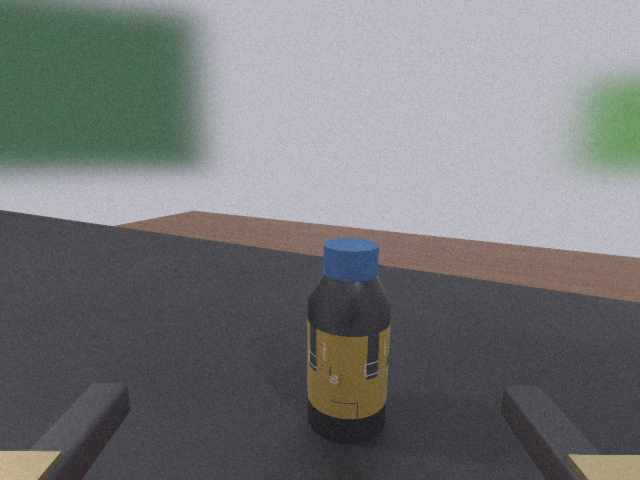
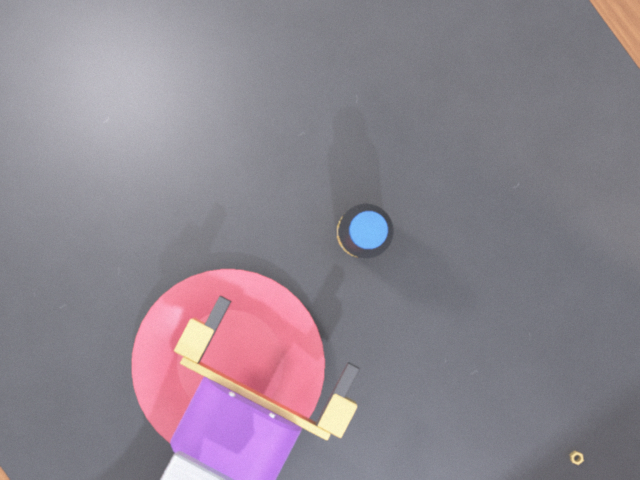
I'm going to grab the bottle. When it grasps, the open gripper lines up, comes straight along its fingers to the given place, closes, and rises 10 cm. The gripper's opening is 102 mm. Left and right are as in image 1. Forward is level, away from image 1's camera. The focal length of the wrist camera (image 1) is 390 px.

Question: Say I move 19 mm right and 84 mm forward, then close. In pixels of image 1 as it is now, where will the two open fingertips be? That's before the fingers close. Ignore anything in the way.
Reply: (252, 289) and (463, 291)

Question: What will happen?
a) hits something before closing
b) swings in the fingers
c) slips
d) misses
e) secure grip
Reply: c

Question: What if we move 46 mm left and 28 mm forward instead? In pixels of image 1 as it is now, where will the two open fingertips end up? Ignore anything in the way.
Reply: (34, 345) and (331, 347)

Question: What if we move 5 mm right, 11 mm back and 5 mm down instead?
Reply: (130, 443) and (540, 446)

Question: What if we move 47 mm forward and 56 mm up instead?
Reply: (175, 178) and (461, 181)

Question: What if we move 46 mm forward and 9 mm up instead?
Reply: (184, 302) and (450, 304)

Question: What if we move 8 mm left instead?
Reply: (101, 398) and (474, 401)

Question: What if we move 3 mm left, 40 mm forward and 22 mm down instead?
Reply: (176, 382) and (440, 384)

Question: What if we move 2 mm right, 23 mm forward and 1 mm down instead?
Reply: (169, 356) and (477, 359)

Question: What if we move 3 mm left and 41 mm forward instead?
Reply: (172, 329) and (444, 332)
